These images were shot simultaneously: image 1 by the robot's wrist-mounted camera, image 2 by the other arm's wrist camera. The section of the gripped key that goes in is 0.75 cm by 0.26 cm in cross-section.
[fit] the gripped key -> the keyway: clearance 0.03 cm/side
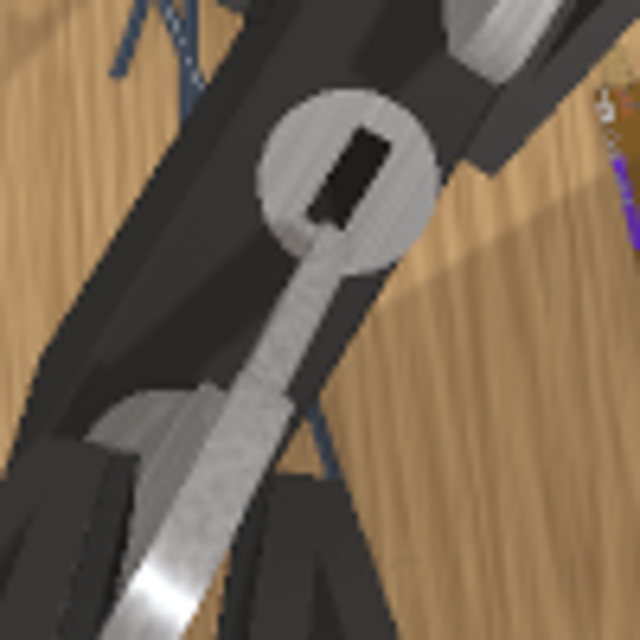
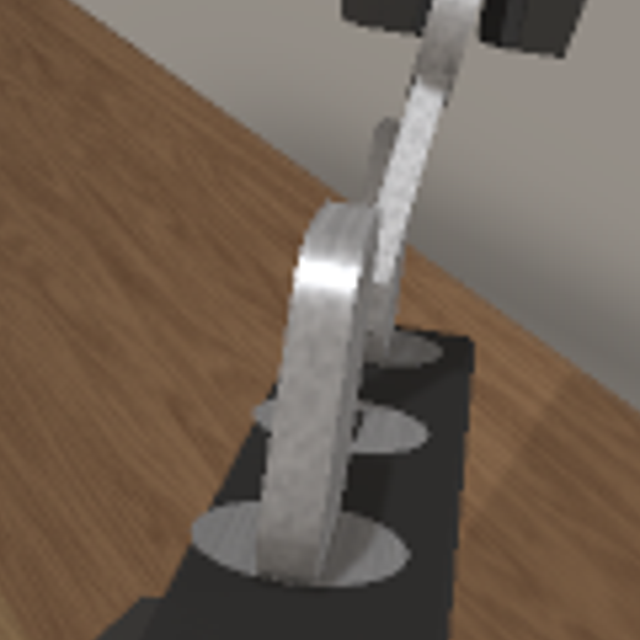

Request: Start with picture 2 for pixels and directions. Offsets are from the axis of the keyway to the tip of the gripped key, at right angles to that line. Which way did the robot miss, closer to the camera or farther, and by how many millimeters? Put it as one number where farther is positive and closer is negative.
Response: +1.8 mm
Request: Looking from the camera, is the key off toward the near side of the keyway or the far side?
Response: Far side
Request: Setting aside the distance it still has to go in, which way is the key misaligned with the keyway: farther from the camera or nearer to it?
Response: Farther
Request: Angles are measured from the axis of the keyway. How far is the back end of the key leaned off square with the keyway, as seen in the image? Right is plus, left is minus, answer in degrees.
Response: 10°
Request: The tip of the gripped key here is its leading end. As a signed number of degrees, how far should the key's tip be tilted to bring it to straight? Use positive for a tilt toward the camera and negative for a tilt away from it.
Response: -22°
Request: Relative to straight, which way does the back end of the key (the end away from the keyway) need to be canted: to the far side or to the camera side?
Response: Camera side
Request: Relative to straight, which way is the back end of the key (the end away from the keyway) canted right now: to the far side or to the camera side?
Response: Far side
